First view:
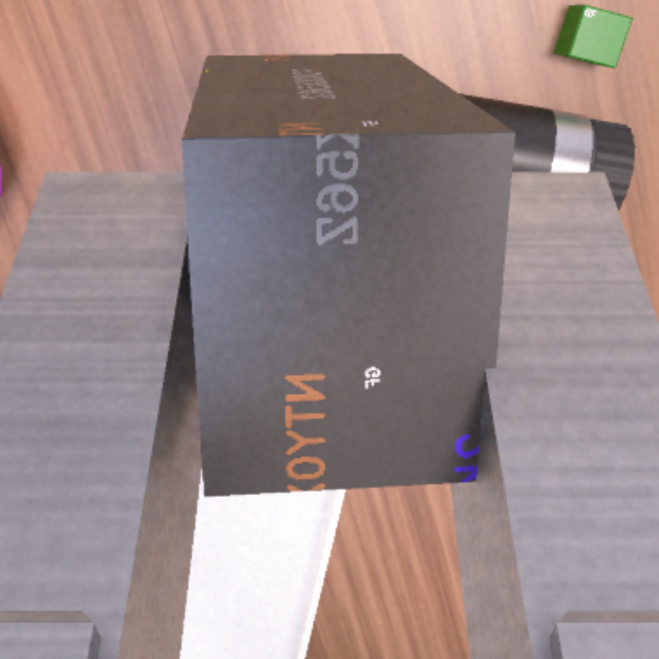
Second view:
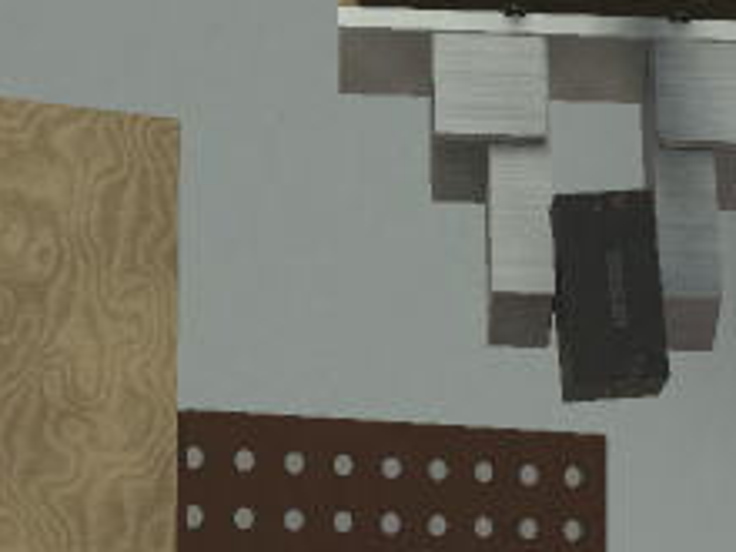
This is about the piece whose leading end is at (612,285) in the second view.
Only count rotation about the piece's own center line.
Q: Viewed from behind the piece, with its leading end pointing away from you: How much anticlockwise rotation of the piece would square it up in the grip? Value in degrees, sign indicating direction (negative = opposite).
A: 5
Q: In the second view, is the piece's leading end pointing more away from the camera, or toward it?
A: toward
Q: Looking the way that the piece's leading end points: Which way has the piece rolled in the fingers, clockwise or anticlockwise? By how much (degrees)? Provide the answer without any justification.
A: 5° clockwise
